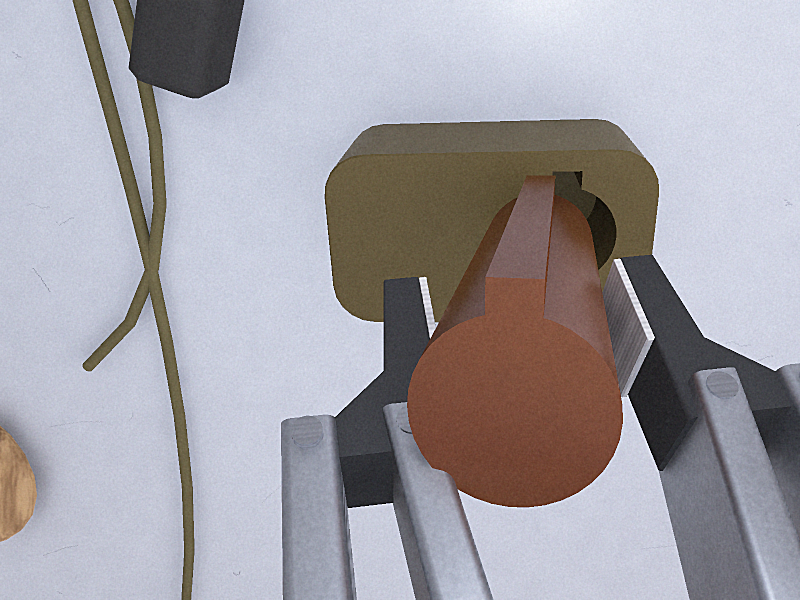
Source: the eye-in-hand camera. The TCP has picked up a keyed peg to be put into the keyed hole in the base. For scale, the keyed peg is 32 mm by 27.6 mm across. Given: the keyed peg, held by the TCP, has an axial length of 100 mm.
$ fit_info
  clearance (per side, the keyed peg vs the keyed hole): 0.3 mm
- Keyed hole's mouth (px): (563, 237)
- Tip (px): (538, 244)
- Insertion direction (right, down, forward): [0.11, -0.43, 0.90]
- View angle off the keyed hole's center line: 21°
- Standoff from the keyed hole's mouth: 10.1 mm
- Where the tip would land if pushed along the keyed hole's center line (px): (536, 231)
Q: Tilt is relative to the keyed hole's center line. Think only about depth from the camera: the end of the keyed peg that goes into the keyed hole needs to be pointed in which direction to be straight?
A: Toward the camera
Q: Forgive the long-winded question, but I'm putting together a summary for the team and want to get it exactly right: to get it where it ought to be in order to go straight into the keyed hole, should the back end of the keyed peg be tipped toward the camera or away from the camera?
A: Away
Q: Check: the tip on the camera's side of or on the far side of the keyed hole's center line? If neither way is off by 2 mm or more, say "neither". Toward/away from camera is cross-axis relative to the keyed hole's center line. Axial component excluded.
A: Camera's side
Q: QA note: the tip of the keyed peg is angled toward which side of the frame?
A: Right
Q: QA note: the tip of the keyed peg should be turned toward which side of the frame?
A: Left
